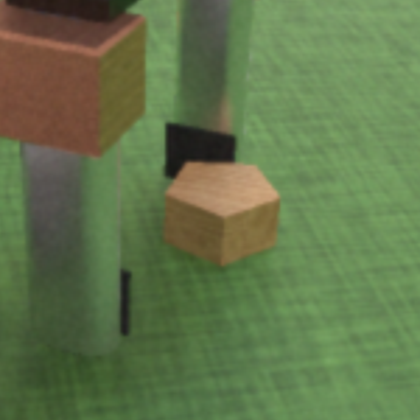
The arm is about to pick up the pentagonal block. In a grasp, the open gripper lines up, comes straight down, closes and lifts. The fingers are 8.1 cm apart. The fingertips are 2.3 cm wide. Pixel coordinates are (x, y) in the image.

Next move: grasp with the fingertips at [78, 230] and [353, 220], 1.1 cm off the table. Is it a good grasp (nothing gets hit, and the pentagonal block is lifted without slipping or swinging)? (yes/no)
yes
